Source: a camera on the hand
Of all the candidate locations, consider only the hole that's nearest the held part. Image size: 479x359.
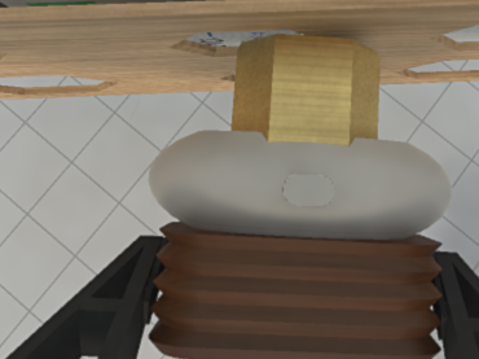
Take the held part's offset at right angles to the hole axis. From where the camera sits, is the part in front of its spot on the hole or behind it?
in front

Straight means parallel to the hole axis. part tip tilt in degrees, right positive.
6

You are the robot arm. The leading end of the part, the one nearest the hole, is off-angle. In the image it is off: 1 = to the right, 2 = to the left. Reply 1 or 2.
1

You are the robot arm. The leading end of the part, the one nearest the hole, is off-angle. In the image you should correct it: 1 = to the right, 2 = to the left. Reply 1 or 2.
2

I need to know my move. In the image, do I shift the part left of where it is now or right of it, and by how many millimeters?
Left of it, 12.5 mm

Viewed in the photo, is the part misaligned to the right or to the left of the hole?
Right
